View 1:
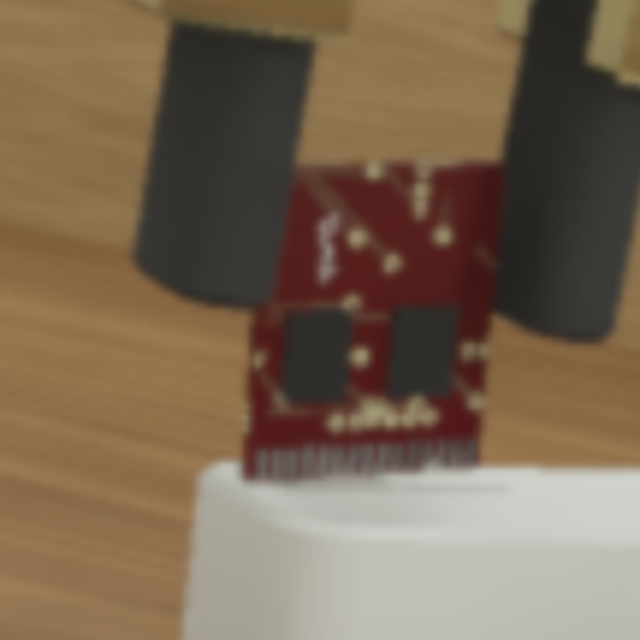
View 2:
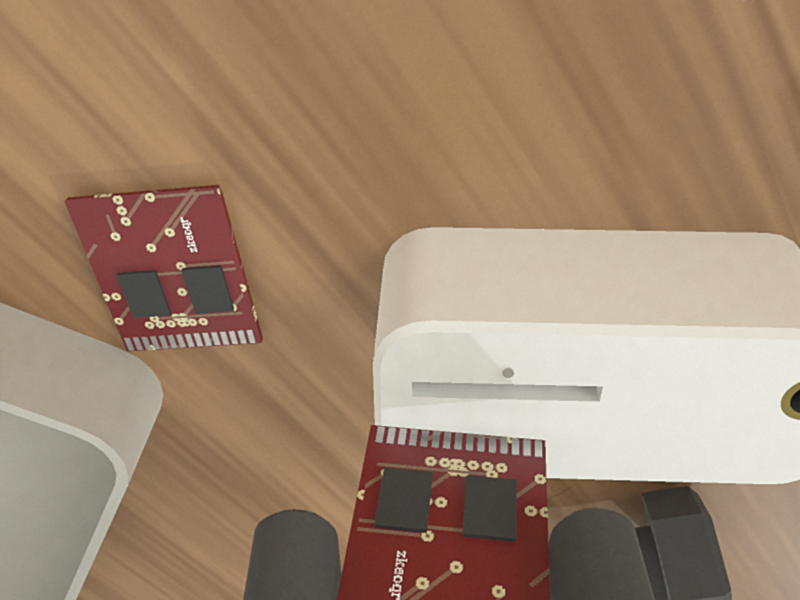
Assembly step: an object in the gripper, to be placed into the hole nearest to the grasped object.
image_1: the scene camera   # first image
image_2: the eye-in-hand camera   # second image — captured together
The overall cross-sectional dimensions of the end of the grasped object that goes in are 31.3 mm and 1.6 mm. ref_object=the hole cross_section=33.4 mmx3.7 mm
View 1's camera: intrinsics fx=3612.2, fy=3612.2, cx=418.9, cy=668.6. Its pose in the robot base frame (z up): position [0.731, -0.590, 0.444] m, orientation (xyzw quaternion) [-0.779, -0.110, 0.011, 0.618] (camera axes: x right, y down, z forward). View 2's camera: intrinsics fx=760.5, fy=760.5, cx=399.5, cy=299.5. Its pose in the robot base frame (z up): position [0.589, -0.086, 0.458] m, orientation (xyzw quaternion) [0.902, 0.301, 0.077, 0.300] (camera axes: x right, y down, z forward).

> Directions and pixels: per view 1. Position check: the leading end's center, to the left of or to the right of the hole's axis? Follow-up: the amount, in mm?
Left, 4 mm

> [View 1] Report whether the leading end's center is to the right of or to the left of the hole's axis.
Left

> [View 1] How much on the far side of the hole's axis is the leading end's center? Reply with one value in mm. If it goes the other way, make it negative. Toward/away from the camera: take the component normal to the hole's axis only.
-11

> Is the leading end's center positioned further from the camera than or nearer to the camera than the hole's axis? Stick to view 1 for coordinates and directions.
Nearer

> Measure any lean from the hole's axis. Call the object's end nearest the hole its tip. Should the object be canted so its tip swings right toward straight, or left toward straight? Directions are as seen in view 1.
Left

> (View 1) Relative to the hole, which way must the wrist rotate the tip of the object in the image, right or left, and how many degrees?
Left, 2.2 degrees

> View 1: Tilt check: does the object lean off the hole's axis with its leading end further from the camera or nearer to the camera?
Further

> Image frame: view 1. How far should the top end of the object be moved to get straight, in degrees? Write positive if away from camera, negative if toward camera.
+5.9°
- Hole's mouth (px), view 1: (392, 486)
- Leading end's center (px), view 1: (360, 474)
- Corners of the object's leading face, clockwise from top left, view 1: (240, 479), (472, 466), (478, 469), (245, 483)
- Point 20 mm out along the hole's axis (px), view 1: (411, 329)
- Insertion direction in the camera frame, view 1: [-0.12, 0.96, 0.24]
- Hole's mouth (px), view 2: (506, 391)
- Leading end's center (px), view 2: (457, 434)
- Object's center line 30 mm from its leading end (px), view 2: (444, 589)
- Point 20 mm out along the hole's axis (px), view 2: (515, 479)
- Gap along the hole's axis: 3 mm
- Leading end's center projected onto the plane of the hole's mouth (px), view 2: (456, 422)
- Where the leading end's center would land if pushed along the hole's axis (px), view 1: (358, 499)

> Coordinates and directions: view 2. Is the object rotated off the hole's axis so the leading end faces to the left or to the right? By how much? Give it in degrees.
Right, 5.0°

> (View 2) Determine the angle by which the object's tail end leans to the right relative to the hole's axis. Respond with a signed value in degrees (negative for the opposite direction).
-5.0
